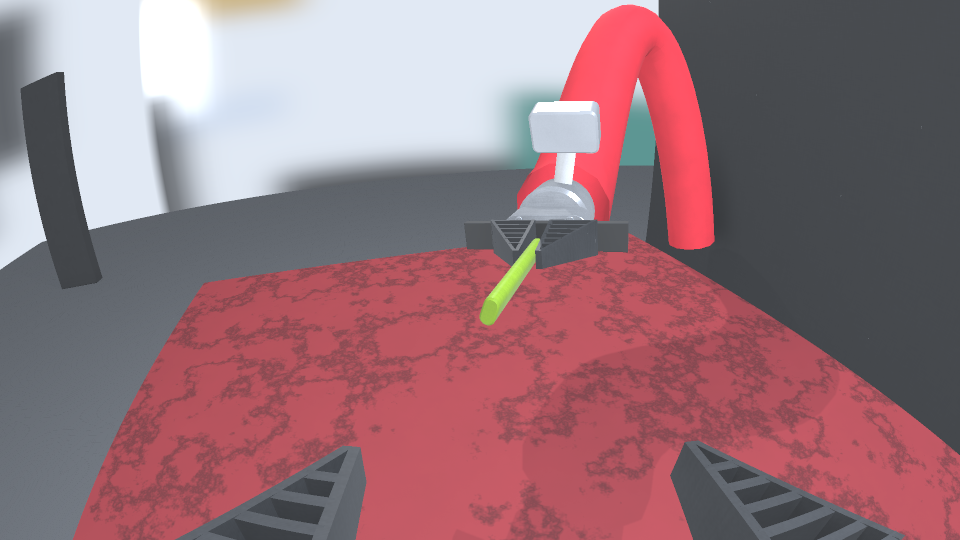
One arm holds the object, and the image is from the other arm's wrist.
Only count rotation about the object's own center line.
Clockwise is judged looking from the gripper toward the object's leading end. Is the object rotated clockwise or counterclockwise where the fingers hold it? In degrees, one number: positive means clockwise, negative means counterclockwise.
-22.2
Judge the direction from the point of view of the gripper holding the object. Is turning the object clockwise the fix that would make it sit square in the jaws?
Yes
